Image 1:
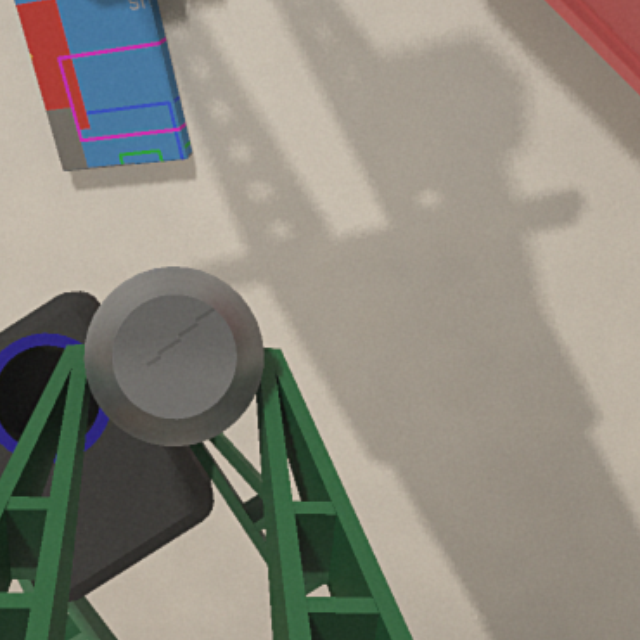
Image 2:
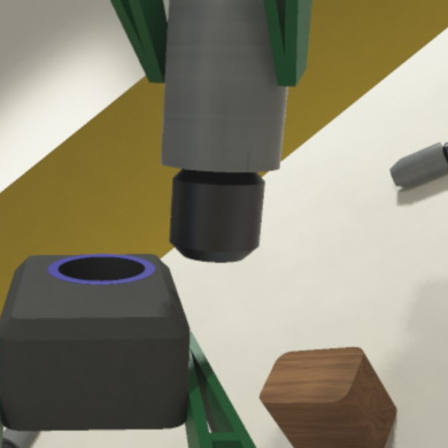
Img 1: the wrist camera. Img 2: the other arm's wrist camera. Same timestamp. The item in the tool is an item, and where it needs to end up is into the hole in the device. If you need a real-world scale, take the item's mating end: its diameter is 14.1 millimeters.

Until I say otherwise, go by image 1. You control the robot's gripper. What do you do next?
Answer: Swing the item's back end 3.5 deg down in the image, pivoting on its leading end. Move the item 17.0 mm left and 6.0 mm down in the image. Then push it straight in.
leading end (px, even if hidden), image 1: [173, 355]
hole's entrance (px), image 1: [47, 398]
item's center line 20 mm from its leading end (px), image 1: [173, 355]
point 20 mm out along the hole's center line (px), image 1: [28, 415]
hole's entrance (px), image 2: [101, 268]
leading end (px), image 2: [212, 255]
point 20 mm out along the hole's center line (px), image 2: [100, 143]
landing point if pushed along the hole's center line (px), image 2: [212, 274]
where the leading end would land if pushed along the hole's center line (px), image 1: [173, 353]
